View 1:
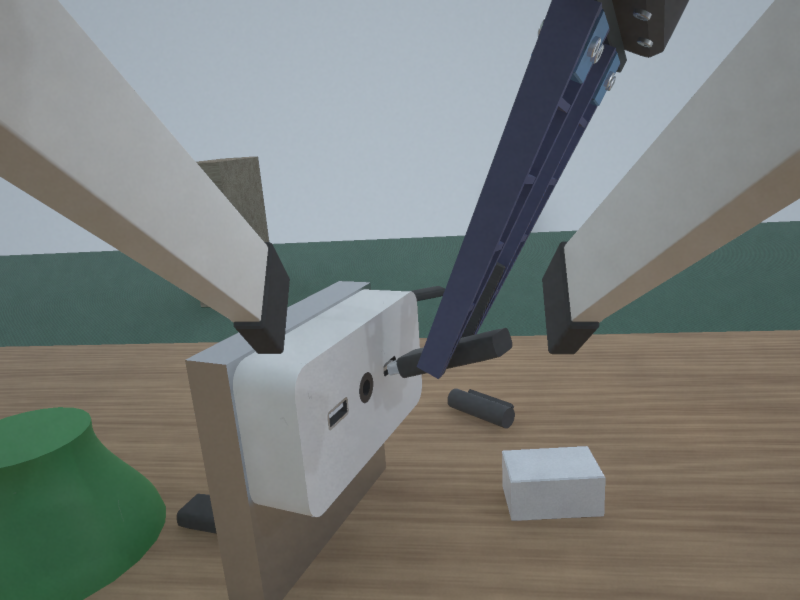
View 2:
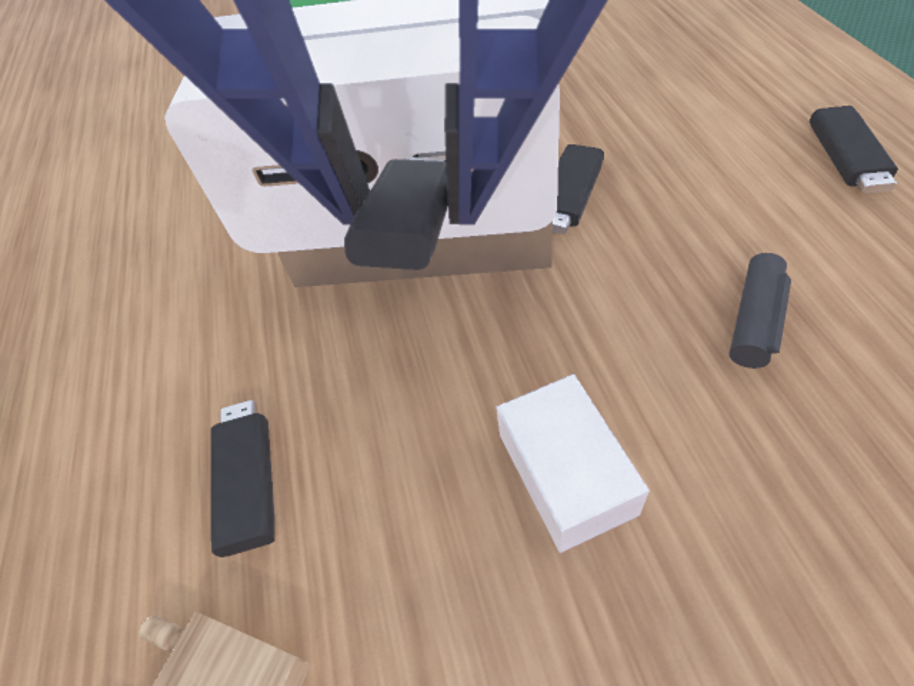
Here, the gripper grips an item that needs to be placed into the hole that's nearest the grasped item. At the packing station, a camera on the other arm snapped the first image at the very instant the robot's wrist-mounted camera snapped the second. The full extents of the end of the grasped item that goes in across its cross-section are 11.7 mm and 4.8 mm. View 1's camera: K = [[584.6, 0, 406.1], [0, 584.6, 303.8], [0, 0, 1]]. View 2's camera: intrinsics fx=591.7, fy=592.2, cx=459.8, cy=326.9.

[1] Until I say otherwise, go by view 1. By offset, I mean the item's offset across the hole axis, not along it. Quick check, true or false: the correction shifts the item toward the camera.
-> False

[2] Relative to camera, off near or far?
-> Near

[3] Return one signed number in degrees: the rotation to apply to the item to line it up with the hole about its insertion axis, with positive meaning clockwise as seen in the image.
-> -6

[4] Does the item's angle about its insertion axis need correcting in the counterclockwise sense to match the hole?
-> Yes.

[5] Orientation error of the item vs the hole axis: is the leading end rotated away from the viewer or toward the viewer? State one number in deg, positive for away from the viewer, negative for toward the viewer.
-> 12

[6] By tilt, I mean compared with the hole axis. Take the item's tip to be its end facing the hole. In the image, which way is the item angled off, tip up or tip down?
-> Tip down

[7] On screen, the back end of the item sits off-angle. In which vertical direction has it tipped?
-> Up
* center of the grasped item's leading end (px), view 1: [394, 366]
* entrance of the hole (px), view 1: [389, 366]
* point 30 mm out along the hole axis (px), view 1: [459, 373]
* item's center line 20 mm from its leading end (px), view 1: [436, 357]
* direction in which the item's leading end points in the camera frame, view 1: [-0.82, 0.24, 0.52]
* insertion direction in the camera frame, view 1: [-0.92, -0.05, 0.39]
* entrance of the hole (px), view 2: [435, 160]
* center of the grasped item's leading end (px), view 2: [424, 166]
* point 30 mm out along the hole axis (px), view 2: [432, 239]
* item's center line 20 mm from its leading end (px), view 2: [411, 195]
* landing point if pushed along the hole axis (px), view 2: [424, 158]
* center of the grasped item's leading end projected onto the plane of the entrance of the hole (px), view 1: [386, 366]

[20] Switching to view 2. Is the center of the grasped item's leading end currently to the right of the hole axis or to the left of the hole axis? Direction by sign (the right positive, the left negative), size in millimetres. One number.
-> -3.0

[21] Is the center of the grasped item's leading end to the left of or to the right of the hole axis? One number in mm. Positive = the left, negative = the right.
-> 3.0

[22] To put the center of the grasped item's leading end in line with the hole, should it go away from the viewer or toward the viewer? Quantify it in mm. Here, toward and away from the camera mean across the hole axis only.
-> 0.6 mm away
